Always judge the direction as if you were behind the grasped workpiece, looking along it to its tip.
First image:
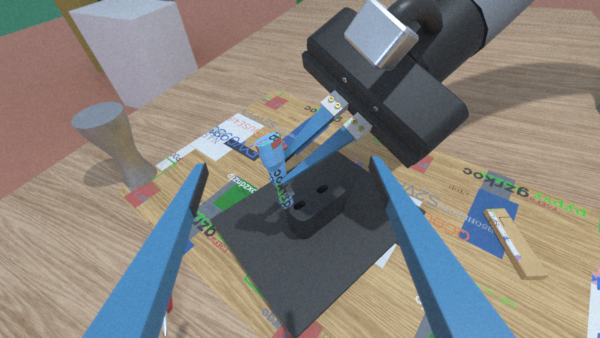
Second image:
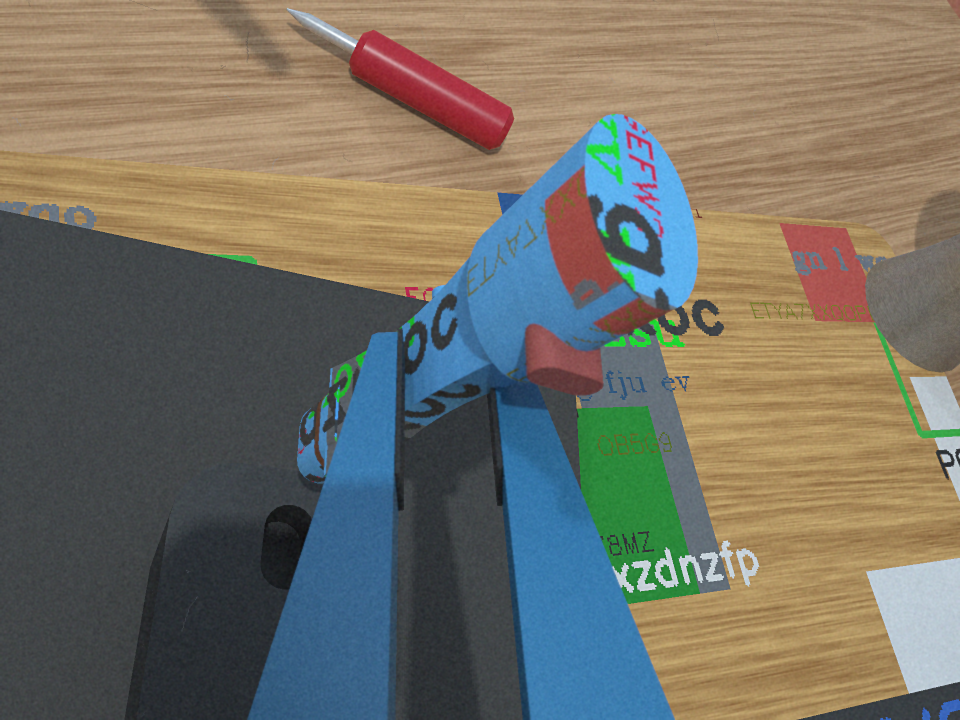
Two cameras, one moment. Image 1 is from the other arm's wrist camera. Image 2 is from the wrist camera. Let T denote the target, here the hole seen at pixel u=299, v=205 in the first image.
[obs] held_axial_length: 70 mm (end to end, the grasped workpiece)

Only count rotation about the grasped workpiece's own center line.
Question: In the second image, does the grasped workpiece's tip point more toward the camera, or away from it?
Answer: away
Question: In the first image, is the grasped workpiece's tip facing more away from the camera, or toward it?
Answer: away
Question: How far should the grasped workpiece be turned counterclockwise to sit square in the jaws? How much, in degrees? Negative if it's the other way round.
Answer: +2.4
